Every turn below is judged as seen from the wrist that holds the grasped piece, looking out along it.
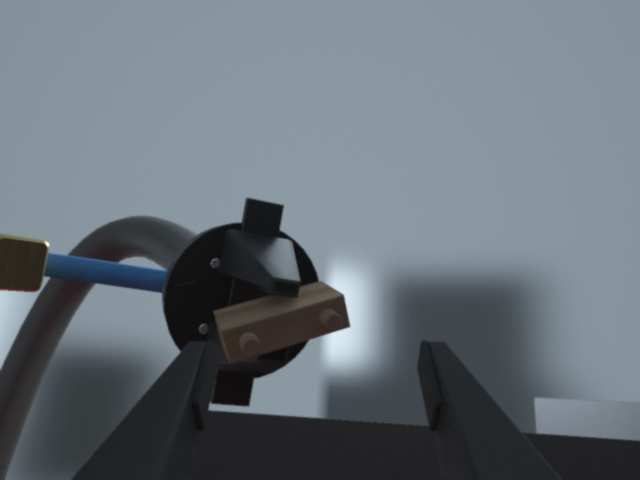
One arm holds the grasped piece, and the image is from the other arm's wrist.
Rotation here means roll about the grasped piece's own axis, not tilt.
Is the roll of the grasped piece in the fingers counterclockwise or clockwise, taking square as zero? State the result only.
Clockwise
